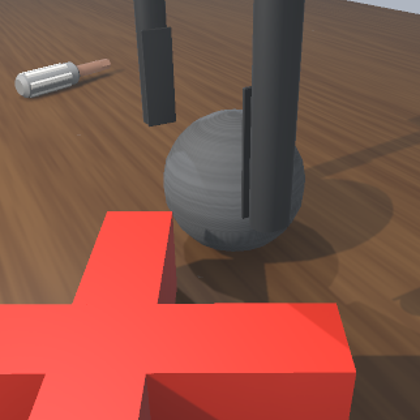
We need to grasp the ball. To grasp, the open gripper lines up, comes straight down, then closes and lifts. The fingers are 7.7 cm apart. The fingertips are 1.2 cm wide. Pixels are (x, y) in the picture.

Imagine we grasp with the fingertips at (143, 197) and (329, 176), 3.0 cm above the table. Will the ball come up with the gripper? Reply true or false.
true
